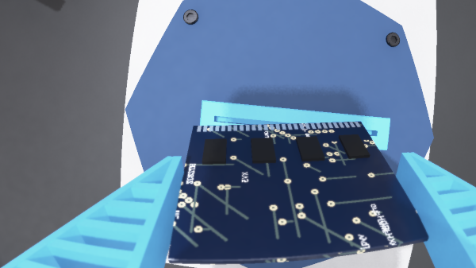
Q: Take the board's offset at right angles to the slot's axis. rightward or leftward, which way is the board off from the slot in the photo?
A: leftward
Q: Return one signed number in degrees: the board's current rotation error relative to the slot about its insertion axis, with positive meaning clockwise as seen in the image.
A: -6
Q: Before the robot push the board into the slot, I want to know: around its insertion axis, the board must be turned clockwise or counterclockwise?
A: Clockwise
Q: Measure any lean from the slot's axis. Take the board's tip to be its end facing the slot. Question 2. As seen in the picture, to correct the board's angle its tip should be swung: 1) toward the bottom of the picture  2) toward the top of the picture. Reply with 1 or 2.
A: 1
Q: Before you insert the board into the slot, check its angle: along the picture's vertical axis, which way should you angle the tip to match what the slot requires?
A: Down
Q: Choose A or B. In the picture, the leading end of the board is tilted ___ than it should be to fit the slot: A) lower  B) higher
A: B
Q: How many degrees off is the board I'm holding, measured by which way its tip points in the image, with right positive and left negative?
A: -3°
